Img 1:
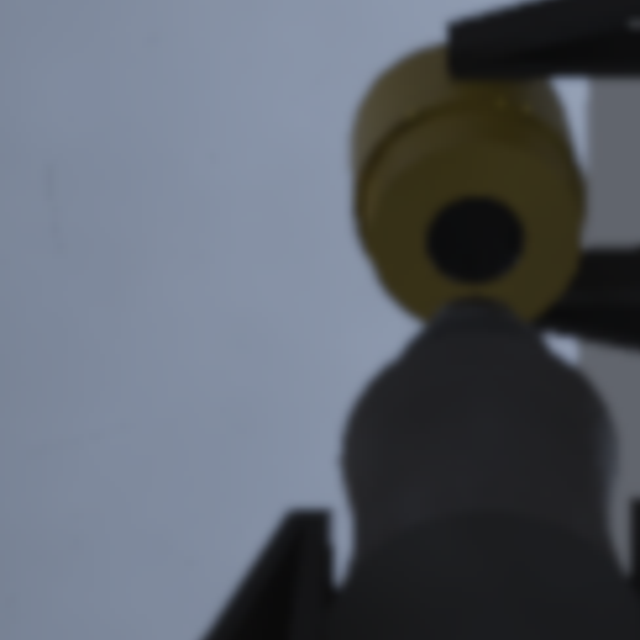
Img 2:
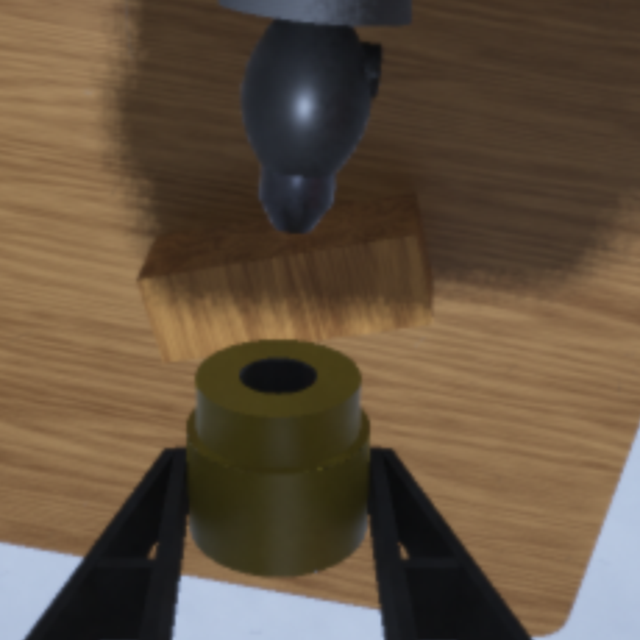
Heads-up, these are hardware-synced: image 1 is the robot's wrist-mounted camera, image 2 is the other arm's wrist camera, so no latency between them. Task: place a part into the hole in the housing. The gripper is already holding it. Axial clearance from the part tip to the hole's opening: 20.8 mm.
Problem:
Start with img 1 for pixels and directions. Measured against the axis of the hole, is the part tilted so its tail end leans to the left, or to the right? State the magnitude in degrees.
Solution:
3° left
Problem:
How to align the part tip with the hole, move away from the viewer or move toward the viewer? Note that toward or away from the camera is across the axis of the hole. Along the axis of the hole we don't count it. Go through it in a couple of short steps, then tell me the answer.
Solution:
Img 1: tip at (475, 324), hole at (475, 240)
Img 2: tip at (292, 227), hole at (278, 375)
Let g be the gap along the axis, d the offset away from img 1's camera, and s the offset to the right in img 1
s ≈ -1.2 mm
In img 1 it looks 7.9 mm out along the axis: 0.46 g + 0.89 d + 0.01 s = 7.9
In img 2 it looks 19.1 mm out along the axis: 0.88 g - 0.05 d - 0.46 s = 19.1
Solving: g = 21.0 mm, d = -1.9 mm
Answer: away
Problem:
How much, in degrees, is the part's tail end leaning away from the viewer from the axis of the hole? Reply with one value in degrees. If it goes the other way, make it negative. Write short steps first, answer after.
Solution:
If it were straight, the part would be seen about 30° from end-on
It's seen about 24° from end-on
Its tail end leans 30 - 24 = 6° toward the viewer, so its tip points away from the viewer
Answer: -6
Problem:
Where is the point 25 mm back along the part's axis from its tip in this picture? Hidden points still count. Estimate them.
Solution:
(479, 446)
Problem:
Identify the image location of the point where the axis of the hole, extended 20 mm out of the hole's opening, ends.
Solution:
(489, 336)
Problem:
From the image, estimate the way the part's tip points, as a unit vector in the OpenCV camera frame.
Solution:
[-0.01, -0.38, 0.93]
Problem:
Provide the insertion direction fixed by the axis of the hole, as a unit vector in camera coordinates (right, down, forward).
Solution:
[-0.07, -0.46, 0.89]
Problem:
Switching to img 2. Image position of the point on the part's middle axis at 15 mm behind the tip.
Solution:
(304, 113)
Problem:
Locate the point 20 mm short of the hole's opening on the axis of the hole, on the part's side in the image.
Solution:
(278, 237)
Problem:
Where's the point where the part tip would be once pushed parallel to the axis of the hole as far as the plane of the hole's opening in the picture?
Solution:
(291, 370)
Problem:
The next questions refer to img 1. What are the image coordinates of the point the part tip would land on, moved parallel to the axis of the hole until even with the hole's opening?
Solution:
(461, 225)
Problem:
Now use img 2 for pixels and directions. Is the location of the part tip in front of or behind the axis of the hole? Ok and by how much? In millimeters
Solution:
1.5 mm behind
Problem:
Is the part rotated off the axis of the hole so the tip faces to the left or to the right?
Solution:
left
